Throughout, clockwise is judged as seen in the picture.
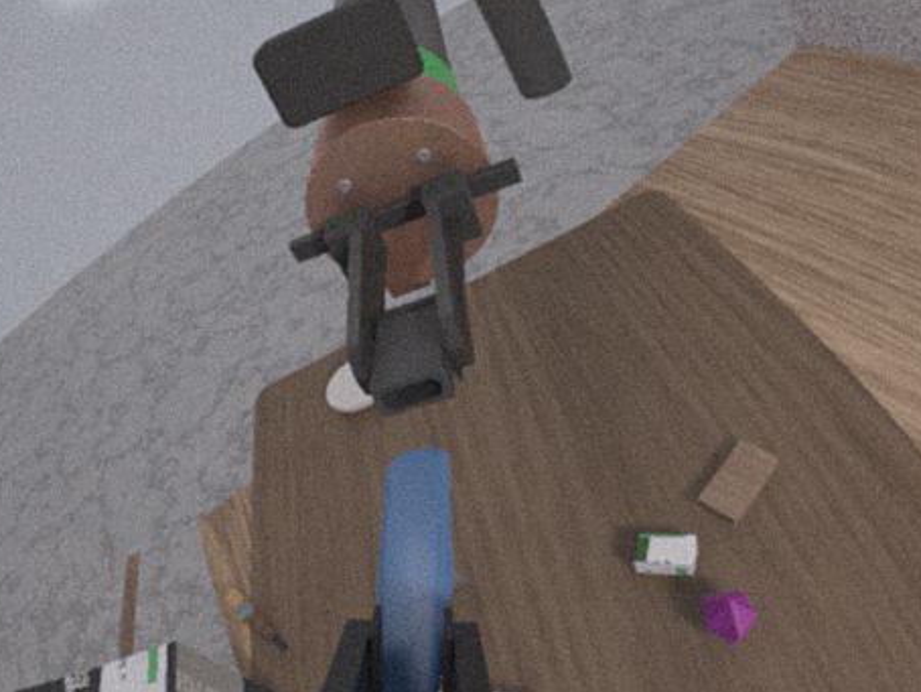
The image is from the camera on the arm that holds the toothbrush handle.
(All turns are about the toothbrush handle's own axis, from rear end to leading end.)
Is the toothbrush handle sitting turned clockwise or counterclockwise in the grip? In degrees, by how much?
20 degrees counterclockwise
